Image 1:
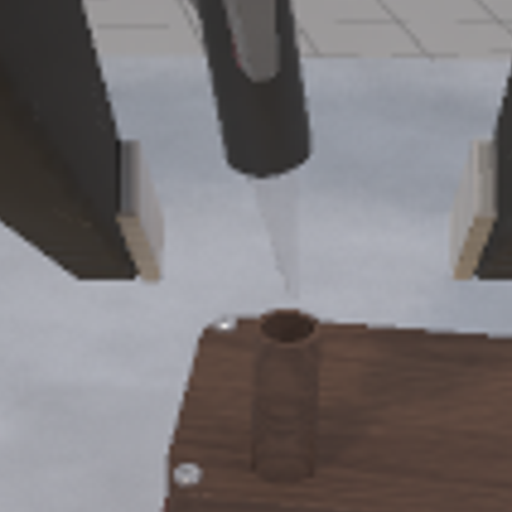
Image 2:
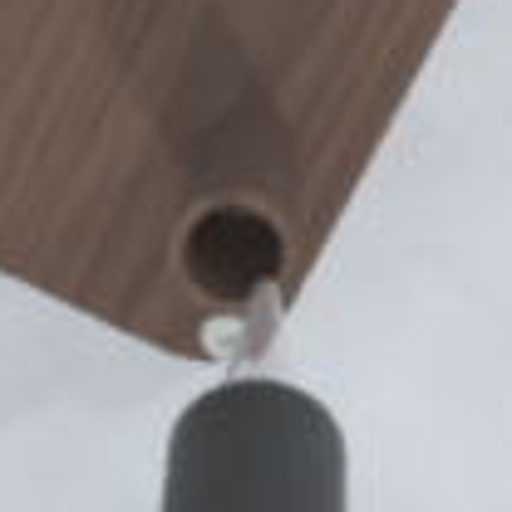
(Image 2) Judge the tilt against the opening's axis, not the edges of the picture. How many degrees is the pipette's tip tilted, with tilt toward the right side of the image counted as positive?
-2°
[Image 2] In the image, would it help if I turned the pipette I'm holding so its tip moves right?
Yes
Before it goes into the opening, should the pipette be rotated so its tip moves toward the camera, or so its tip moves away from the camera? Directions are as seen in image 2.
It should be rotated so its tip moves away from the camera.
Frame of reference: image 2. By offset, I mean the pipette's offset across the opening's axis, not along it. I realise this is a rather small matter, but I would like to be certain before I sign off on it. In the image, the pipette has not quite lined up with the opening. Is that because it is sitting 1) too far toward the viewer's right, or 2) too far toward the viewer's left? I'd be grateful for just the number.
1
